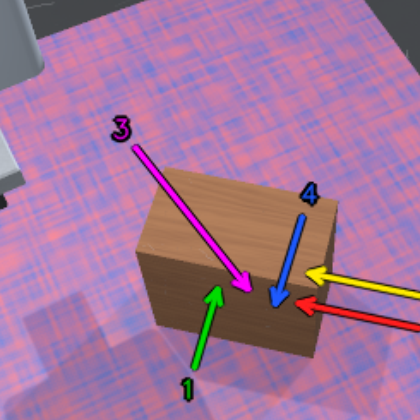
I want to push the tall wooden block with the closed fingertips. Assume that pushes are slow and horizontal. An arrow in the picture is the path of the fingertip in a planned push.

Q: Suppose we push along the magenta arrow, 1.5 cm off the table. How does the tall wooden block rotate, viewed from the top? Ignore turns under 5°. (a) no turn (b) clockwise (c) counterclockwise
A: c
